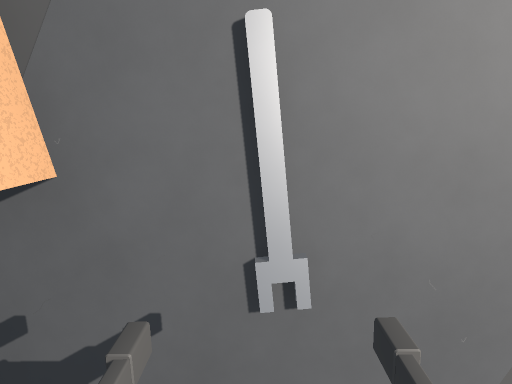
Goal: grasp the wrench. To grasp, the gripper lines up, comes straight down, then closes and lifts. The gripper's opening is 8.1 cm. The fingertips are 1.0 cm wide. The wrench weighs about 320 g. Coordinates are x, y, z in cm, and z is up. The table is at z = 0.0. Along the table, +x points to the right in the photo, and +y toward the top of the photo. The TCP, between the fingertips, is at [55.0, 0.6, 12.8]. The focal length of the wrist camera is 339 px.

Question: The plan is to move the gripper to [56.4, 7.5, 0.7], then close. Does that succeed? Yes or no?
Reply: Yes

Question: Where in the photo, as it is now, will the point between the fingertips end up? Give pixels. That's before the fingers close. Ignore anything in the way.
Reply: [280, 135]

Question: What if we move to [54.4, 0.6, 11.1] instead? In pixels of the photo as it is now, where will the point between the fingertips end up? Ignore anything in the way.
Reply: [245, 309]

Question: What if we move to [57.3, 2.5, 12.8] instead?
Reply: [326, 286]

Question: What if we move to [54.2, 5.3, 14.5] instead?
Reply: [233, 222]
